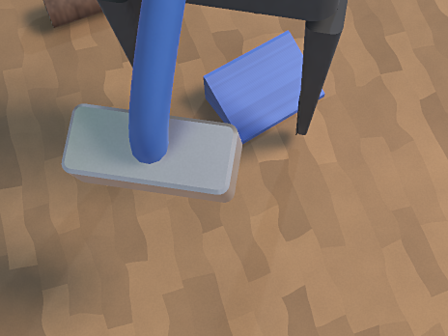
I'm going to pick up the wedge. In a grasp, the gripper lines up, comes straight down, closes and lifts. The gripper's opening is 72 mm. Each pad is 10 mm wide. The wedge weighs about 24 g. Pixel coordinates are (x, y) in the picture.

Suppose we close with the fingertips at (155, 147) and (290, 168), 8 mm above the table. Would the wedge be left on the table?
Yes.
